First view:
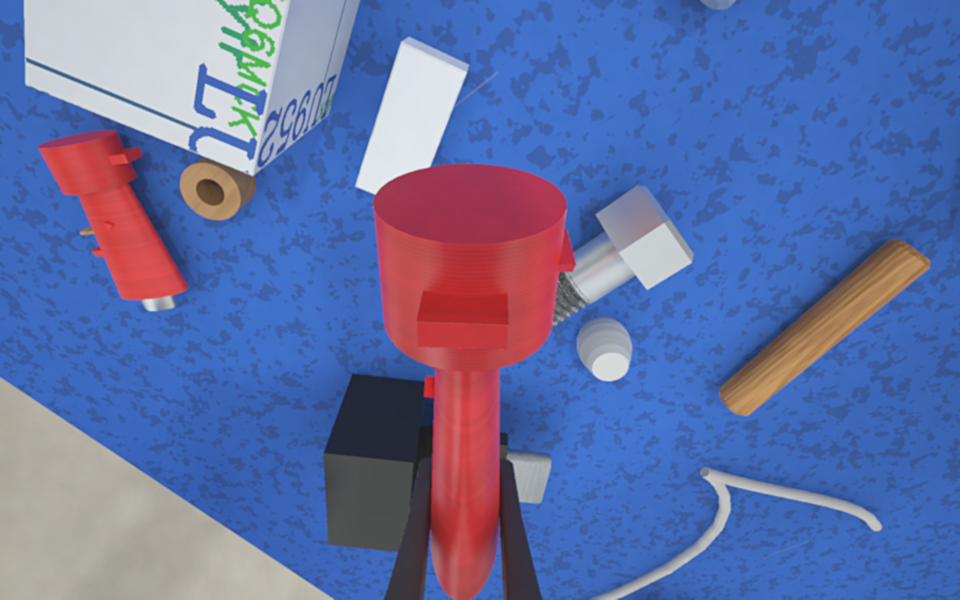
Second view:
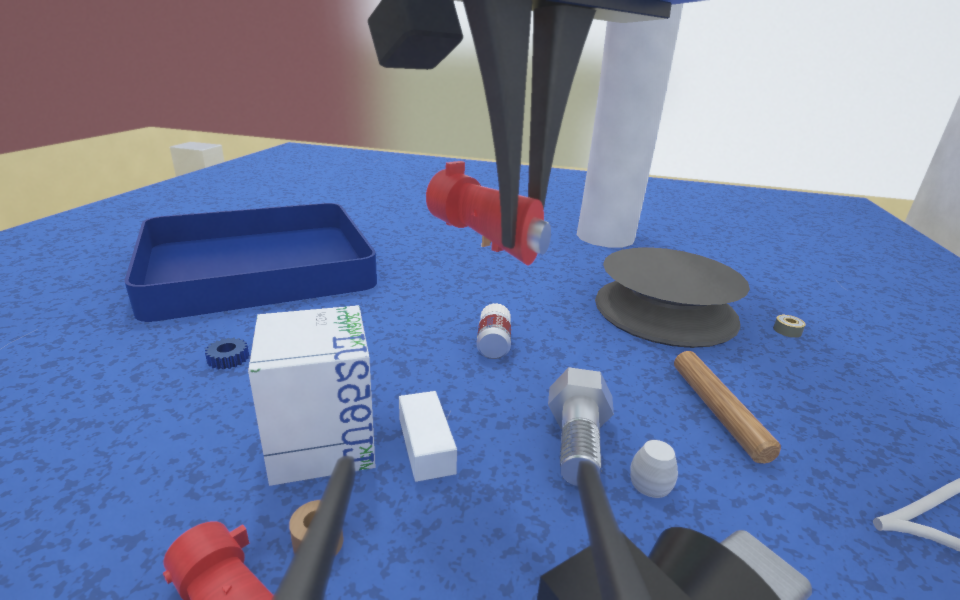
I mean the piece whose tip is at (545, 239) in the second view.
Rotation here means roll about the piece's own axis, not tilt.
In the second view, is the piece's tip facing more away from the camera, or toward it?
toward

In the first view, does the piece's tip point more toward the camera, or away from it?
away
